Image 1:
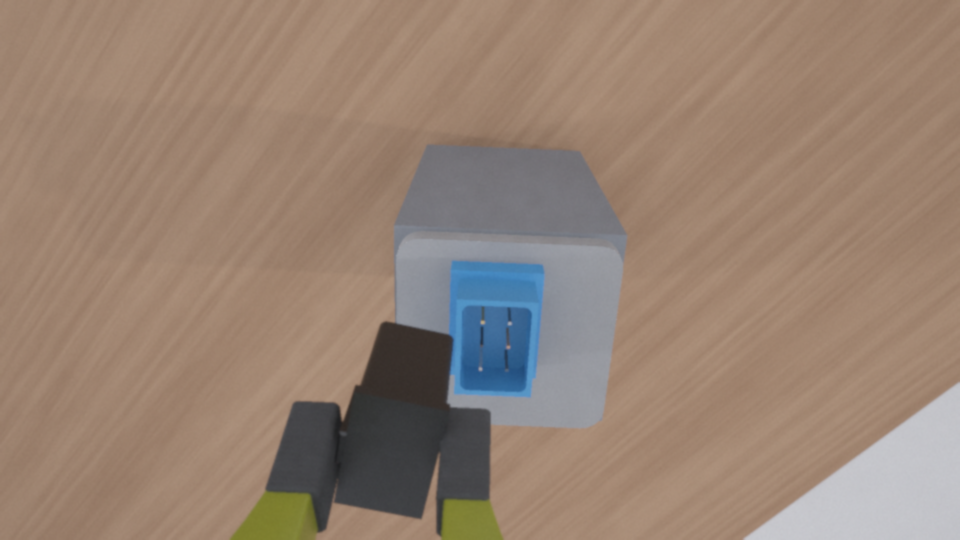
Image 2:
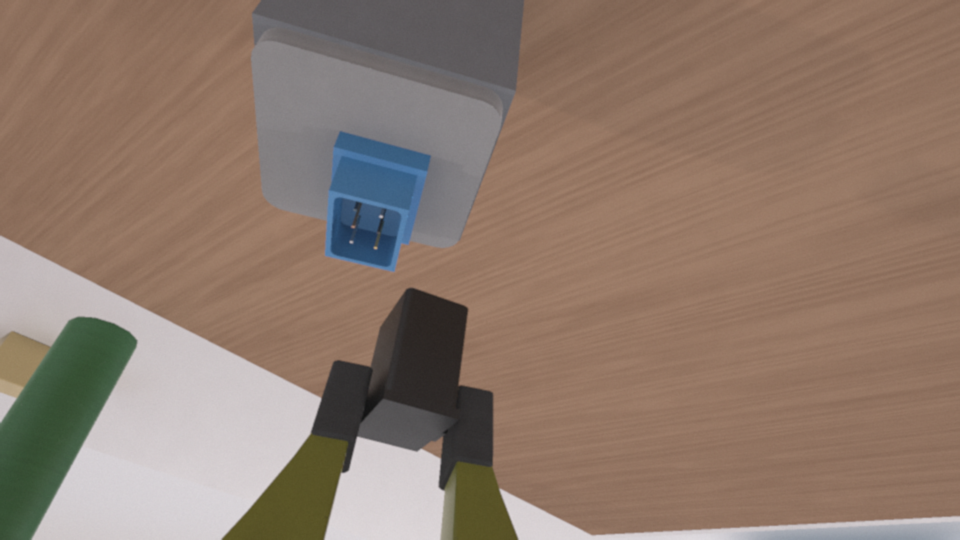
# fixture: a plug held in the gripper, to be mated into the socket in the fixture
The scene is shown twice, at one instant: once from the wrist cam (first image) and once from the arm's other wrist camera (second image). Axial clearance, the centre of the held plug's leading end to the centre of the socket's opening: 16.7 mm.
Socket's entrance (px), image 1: (495, 350)
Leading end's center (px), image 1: (408, 372)
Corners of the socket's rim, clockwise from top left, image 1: (462, 304), (532, 307), (525, 392), (459, 389)
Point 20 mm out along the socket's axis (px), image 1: (495, 402)
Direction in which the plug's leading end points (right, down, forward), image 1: [0.01, -0.39, 0.92]
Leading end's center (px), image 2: (422, 318)
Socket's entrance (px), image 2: (364, 234)
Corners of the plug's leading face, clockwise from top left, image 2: (408, 285), (470, 306), (434, 346), (378, 328)
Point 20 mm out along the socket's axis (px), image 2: (343, 305)
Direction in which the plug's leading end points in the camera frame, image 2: [0.09, -0.78, 0.61]
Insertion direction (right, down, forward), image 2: [0.09, -0.78, 0.61]
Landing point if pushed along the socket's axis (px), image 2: (433, 260)
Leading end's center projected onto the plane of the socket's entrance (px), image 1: (416, 332)

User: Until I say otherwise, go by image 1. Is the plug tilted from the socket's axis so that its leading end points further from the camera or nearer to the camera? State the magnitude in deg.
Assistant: 0°

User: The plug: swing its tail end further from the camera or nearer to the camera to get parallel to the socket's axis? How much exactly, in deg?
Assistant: 0°

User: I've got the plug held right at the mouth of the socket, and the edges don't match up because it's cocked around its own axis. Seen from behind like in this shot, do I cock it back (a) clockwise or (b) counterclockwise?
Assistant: b

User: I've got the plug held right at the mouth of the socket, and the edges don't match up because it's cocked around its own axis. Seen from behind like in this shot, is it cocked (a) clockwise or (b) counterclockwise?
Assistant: a

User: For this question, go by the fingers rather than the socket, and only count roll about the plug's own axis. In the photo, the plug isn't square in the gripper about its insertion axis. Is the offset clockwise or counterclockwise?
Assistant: Clockwise

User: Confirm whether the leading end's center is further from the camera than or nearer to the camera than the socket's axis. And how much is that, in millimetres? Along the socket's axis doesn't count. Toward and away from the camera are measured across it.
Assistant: Nearer, 2.7 mm

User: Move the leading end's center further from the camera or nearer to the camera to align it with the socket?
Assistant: Further

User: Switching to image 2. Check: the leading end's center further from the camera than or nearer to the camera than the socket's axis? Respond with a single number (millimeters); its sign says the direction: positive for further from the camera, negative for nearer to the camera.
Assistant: 3.7
